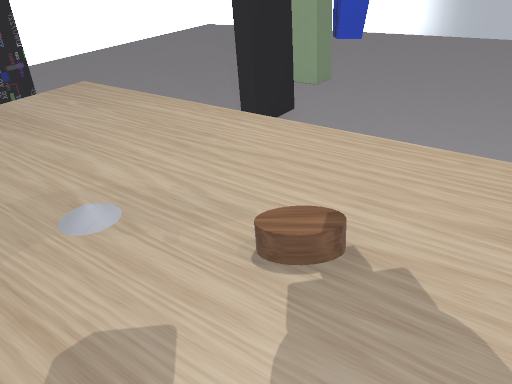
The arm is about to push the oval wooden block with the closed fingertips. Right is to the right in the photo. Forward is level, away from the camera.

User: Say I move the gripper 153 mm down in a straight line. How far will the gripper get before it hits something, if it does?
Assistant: About 146 mm
